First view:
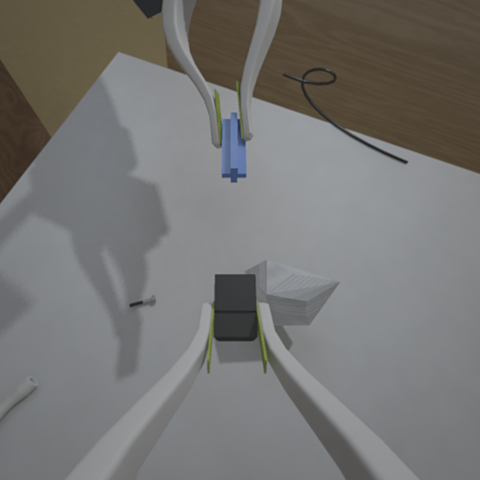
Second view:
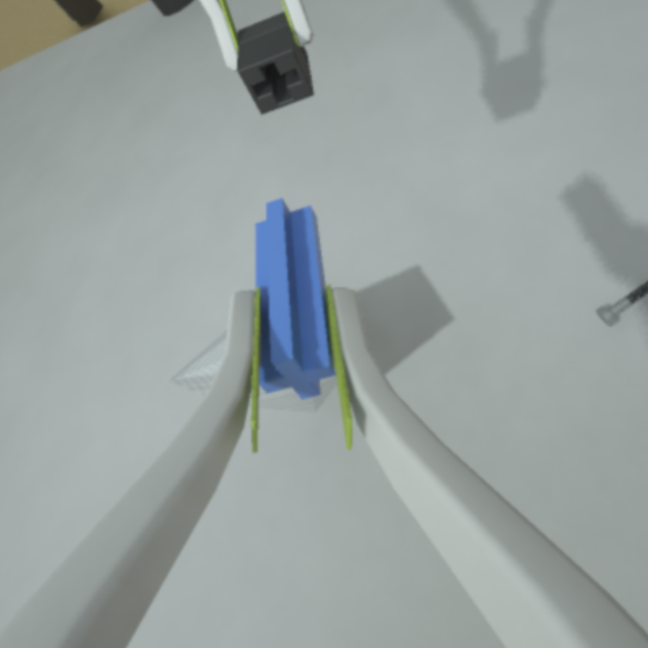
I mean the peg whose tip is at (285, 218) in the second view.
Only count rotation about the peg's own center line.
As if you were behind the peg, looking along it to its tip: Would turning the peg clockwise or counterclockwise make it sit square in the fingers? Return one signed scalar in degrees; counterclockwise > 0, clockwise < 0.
-22
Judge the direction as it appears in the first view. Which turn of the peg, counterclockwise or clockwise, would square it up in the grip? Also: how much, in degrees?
counterclockwise, 22°
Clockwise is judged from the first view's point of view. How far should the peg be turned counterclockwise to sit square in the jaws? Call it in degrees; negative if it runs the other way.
22
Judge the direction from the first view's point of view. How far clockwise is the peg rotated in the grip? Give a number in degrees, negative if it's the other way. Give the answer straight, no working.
22
